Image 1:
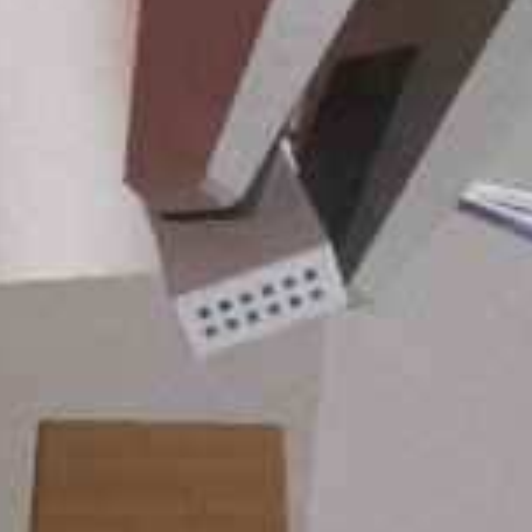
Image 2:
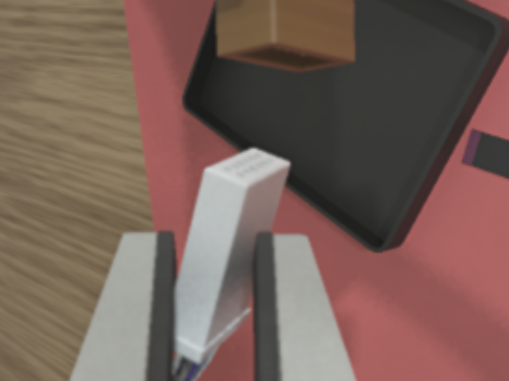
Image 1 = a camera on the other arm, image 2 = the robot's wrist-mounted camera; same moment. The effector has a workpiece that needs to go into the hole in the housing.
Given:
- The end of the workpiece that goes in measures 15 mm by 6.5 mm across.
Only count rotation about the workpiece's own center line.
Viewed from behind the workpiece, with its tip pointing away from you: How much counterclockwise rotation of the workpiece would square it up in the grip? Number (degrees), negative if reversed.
-28
